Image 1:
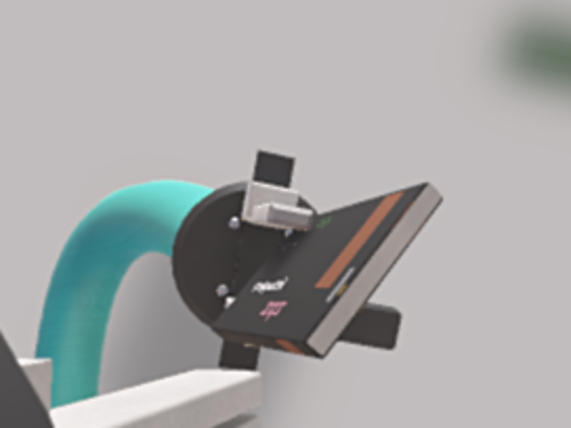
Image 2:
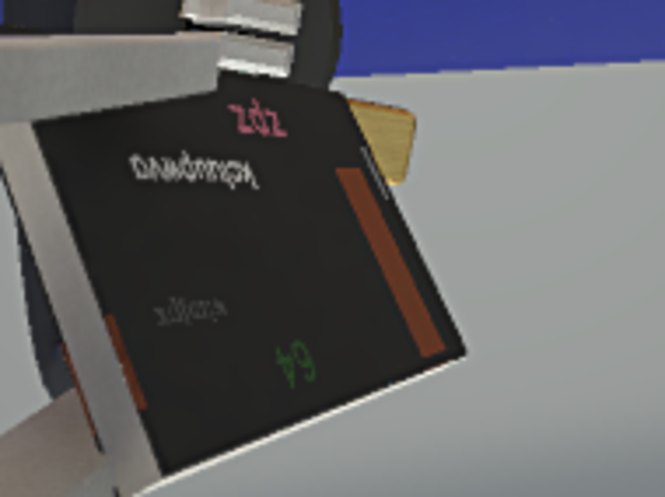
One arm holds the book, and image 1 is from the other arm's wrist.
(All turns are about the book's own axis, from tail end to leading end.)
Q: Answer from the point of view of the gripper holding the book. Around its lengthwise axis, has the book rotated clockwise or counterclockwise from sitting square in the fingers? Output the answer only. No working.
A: Counterclockwise
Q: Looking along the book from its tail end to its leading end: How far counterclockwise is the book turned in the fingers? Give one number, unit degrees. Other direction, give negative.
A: 32
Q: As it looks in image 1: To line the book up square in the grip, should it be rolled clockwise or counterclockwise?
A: Counterclockwise
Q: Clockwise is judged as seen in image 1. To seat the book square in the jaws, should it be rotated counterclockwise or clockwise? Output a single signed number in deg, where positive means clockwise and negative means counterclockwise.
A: -32
